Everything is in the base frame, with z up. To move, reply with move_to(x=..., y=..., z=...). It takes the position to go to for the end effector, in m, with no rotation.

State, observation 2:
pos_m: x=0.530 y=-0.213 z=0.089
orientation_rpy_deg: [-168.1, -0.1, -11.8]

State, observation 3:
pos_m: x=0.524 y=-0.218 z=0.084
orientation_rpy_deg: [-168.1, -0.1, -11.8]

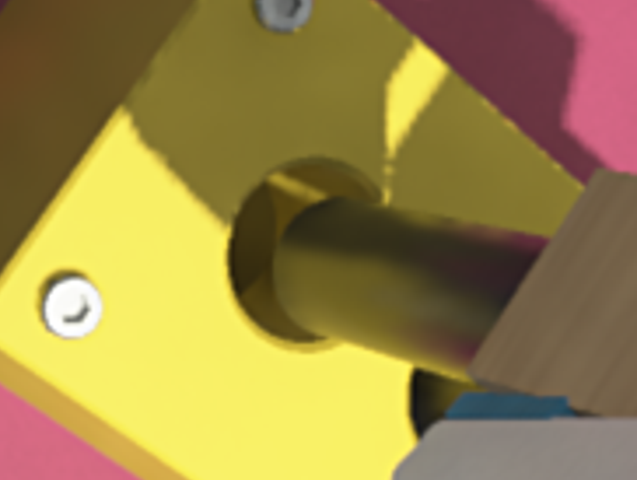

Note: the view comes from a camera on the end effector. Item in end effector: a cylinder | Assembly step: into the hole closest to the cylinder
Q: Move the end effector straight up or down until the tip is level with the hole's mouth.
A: move_to(x=0.524, y=-0.218, z=0.081)
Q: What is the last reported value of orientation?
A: [-168.1, -0.1, -11.8]
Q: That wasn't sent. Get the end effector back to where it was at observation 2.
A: move_to(x=0.530, y=-0.213, z=0.089)
